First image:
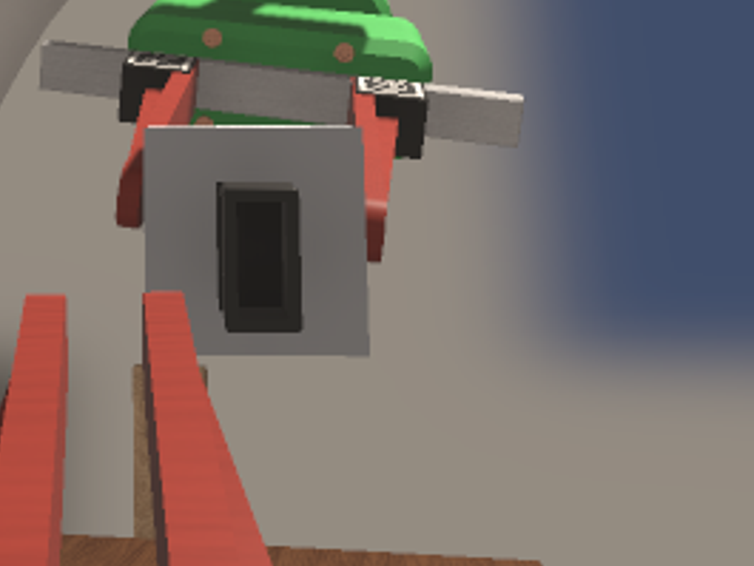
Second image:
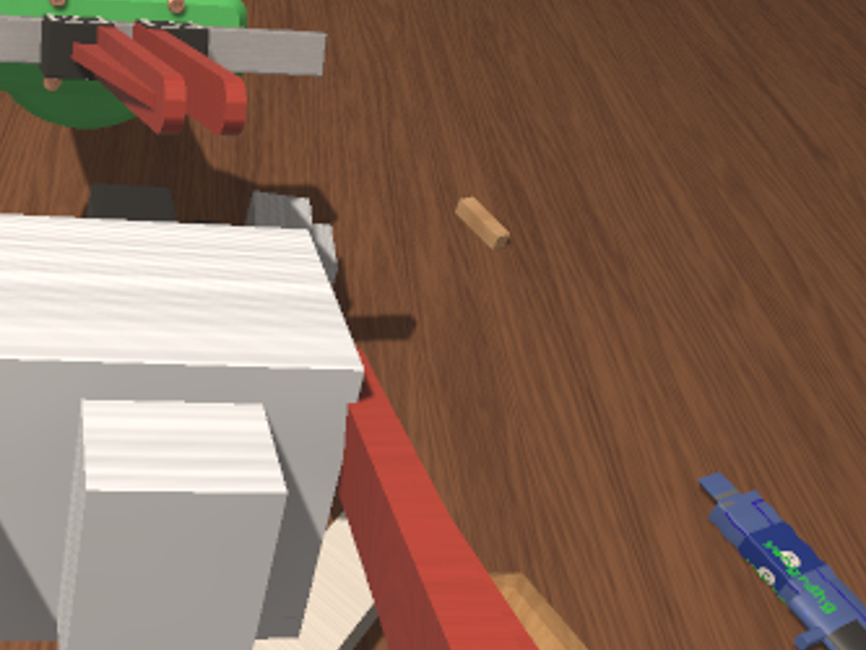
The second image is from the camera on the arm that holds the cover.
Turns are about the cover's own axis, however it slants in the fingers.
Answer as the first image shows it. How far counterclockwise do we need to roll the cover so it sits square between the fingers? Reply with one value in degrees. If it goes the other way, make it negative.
-7

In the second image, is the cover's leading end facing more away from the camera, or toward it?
Away

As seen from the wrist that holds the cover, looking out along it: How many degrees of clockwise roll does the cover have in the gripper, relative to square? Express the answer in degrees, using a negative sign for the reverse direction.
7
